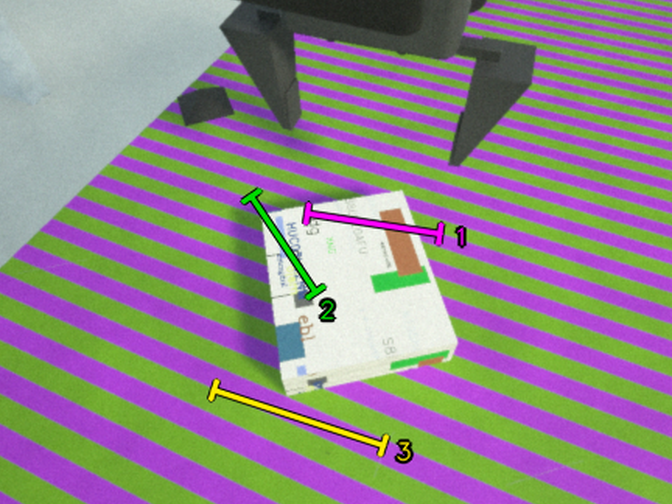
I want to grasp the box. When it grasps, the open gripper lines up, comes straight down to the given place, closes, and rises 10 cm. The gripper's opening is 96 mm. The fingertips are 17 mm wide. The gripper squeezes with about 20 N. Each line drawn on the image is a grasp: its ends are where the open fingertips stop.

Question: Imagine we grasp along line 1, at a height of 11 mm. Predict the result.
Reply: A finger hits the box on the way in.
